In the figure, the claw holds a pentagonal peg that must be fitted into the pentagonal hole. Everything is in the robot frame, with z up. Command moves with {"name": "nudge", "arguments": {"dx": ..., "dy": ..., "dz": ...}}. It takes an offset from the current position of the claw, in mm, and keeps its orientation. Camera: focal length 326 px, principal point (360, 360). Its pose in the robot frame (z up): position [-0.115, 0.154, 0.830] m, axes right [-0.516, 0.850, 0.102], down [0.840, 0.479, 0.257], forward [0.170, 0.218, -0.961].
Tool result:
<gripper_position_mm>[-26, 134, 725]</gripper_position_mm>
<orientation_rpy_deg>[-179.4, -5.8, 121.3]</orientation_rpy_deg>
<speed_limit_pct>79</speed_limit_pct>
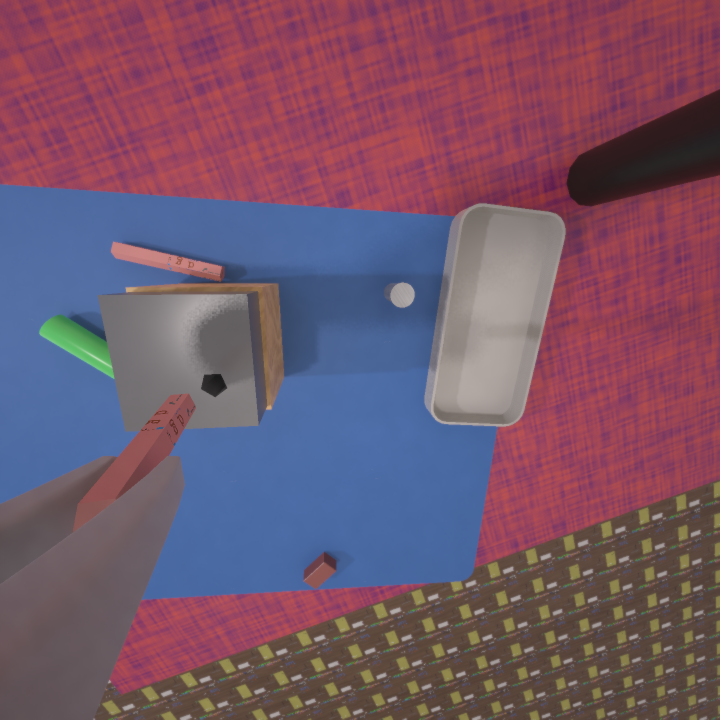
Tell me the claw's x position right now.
-26 mm
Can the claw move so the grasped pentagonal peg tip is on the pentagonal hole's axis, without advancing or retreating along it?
{"name": "nudge", "arguments": {"dx": -1, "dy": 5, "dz": 0}}
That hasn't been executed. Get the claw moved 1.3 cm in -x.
{"name": "nudge", "arguments": {"dx": -13, "dy": 0, "dz": 0}}
